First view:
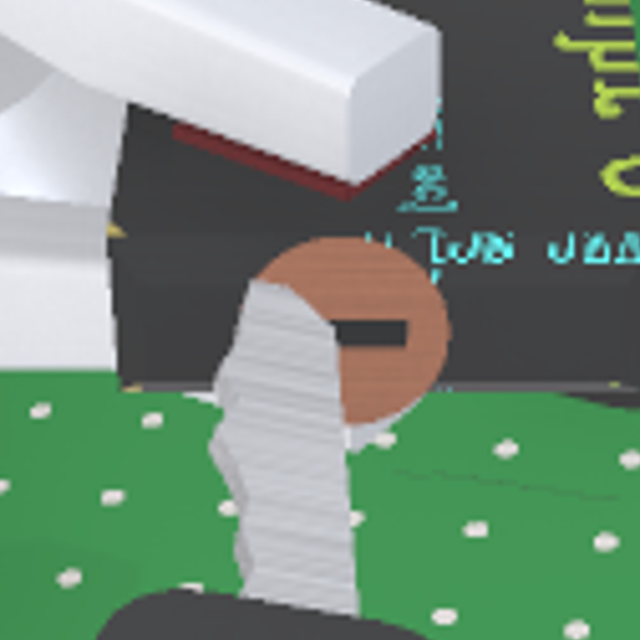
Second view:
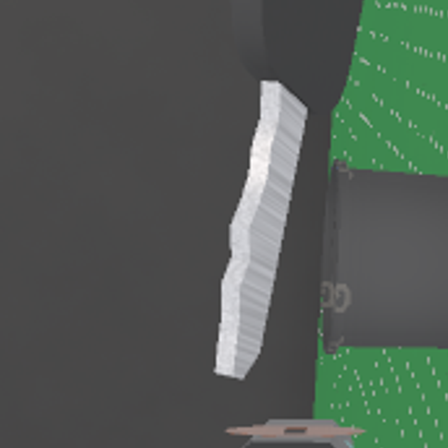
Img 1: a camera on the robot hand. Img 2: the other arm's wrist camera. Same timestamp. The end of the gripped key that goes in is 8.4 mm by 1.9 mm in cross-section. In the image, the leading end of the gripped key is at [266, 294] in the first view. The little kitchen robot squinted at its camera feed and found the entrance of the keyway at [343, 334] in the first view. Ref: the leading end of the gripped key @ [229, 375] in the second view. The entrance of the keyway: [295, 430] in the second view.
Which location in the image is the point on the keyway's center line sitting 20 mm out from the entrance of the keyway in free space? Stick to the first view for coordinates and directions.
[337, 511]

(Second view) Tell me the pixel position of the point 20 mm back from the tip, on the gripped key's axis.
[269, 169]

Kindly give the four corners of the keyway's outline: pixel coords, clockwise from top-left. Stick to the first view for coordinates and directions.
[279, 319], [407, 319], [407, 349], [280, 348]

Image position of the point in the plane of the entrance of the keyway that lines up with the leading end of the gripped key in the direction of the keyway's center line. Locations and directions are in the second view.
[229, 434]

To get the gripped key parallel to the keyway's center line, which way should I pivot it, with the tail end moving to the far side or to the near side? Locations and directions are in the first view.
near side

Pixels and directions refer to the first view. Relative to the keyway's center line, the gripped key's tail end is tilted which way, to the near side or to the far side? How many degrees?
far side, 11 degrees

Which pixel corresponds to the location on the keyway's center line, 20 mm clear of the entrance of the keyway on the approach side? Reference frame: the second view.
[295, 229]

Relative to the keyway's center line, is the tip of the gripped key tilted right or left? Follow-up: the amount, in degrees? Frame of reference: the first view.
left, 5 degrees

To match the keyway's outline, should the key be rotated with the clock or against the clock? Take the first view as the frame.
against

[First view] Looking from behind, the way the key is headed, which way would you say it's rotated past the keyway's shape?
Clockwise.

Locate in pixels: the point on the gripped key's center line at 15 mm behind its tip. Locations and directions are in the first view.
[277, 467]

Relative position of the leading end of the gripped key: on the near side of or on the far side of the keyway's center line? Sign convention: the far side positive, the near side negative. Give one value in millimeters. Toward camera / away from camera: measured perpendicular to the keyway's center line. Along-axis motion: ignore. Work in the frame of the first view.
-6

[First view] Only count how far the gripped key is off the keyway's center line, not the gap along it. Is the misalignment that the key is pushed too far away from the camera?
No

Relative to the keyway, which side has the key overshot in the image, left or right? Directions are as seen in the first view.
Left

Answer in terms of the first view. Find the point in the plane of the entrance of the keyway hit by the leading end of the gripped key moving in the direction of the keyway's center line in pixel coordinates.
[270, 248]

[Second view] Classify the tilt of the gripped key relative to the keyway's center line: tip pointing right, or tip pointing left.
left
